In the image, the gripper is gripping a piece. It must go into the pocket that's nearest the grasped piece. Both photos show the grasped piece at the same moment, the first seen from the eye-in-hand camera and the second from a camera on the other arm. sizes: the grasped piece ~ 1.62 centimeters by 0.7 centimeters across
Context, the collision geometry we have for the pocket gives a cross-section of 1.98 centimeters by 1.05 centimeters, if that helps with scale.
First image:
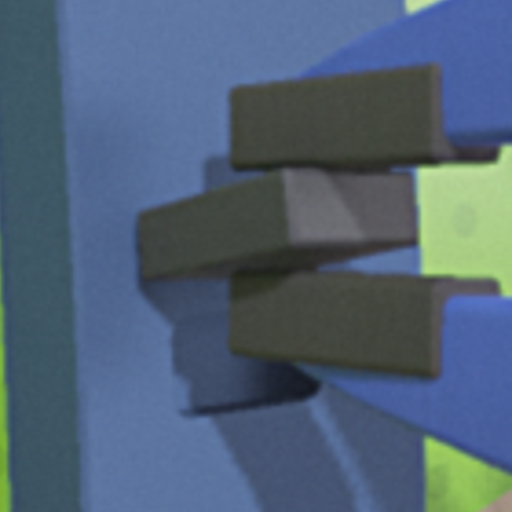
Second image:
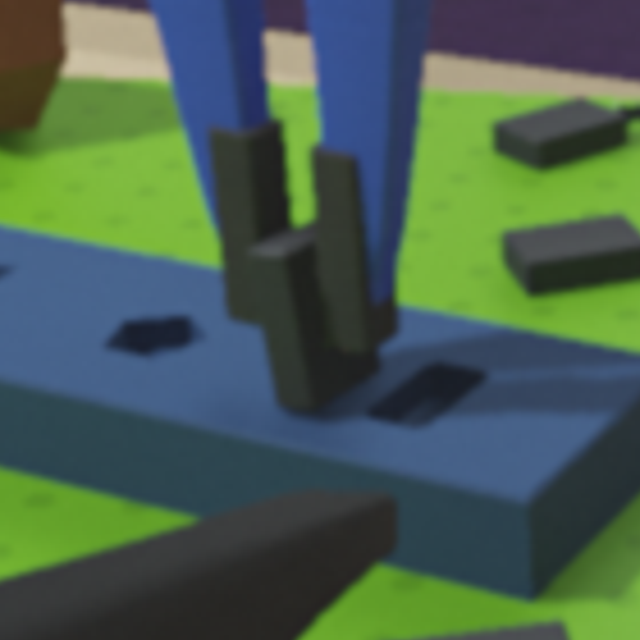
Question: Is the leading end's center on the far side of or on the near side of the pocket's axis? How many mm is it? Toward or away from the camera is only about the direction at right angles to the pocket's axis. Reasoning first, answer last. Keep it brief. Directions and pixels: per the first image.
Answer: The first image: leading end at [201, 246], pocket at [249, 359]
The second image: leading end at [331, 391], pocket at [427, 394]
Let g be the gap along the axis, d the offset away from the first image's camera, and s the offset downward in the first image
s ≈ -11.0 mm
In the first image it looks -6.2 mm out along the axis: 0.61 g + 0.79 d + 0.04 s = -6.2
In the second image it looks 1.4 mm out along the axis: 0.89 g + 0.34 d - 0.3 s = 1.4
Solving: g = 0.9 mm, d = -8.0 mm
So: 8.0 mm to the near side
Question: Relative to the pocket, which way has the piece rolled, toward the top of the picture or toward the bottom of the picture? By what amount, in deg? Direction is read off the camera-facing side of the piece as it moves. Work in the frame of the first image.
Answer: 4° up
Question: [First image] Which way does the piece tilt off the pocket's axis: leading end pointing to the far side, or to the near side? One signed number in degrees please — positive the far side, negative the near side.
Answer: -2
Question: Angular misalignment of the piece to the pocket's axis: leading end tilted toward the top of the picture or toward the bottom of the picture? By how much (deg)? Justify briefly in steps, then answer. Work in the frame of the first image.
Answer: Leading end at [201, 246]
20 mm back along its center line: [332, 213]
If it were straight, that would be at [327, 249]
The difference has a component of 36.3 px toward the top of the picture
At about 11.14 px/mm, that's 36.3 / 11.14 = 3.3 mm
Its back end leans asin(3.3 / 20) = 9° that way, so its leading end points toward the bottom of the picture
So: 9° down
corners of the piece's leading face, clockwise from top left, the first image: [138, 217], [255, 218], [260, 273], [143, 275]
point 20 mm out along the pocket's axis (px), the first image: [376, 374]
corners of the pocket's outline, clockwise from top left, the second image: [358, 416], [432, 359], [494, 372], [422, 431]
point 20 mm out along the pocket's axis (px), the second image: [419, 265]
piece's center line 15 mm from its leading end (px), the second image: [312, 291]
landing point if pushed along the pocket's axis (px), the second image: [331, 396]
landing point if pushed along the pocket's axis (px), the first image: [196, 246]
